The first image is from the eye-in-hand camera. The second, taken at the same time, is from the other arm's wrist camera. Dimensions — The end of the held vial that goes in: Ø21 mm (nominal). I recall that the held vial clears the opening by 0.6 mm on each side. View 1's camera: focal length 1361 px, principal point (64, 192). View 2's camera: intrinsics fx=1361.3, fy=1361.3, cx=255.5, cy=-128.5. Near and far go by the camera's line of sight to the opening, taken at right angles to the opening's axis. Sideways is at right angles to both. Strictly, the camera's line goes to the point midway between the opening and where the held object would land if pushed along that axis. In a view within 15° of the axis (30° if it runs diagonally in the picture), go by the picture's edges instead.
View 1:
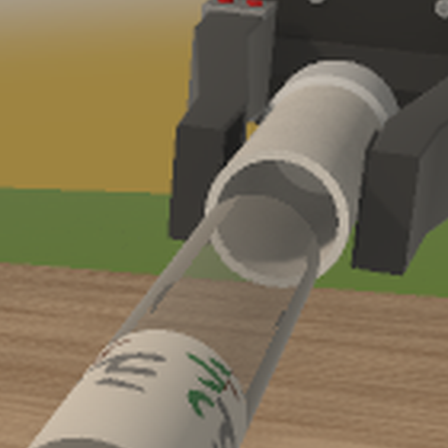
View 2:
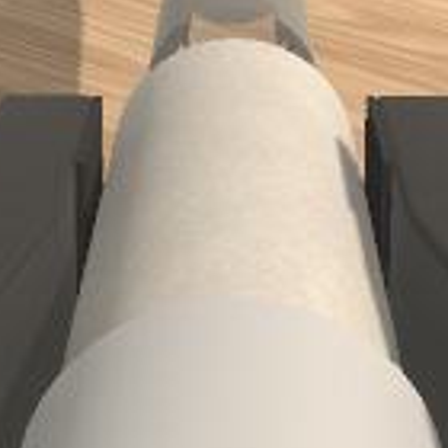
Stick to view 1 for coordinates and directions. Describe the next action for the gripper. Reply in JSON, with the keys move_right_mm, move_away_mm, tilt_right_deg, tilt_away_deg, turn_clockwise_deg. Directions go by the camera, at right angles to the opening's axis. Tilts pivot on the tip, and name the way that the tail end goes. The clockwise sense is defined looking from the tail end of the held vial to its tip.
{"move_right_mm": -0.3, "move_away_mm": 0.0, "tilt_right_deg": 0, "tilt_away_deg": 0, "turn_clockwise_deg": 0}
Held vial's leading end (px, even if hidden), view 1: (257, 253)
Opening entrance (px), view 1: (276, 219)
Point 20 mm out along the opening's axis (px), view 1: (253, 255)
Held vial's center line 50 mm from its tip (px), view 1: (184, 374)
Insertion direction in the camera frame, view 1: [0.32, -0.28, 0.90]
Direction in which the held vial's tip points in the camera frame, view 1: [0.32, -0.28, 0.90]
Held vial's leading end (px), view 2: (232, 93)
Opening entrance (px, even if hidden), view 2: (234, 152)
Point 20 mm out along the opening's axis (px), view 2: (234, 87)
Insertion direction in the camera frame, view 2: [0.01, 0.20, -0.98]
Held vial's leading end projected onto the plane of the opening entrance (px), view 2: (231, 153)
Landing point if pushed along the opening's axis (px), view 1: (277, 220)
